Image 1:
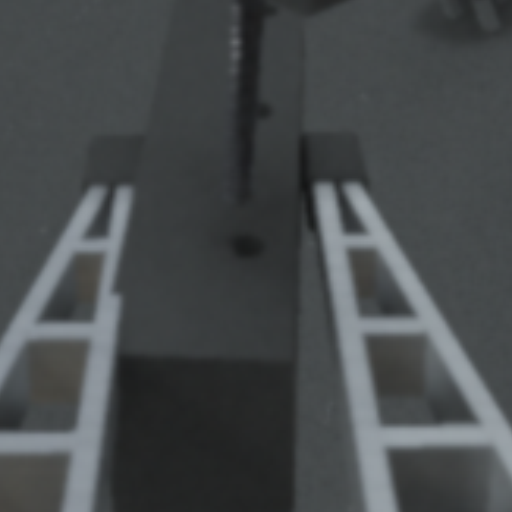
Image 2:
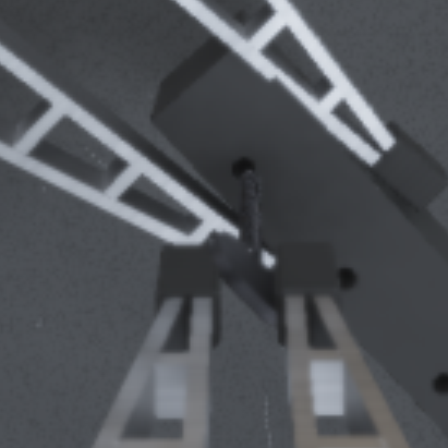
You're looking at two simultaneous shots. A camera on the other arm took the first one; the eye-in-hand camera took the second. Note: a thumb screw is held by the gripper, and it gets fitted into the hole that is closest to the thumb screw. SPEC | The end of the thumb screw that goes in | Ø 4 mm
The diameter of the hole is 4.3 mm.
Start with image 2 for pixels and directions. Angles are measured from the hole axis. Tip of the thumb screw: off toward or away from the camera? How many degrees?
Toward, 6°
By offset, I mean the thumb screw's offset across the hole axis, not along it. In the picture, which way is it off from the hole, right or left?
right
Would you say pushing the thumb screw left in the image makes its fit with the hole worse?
No
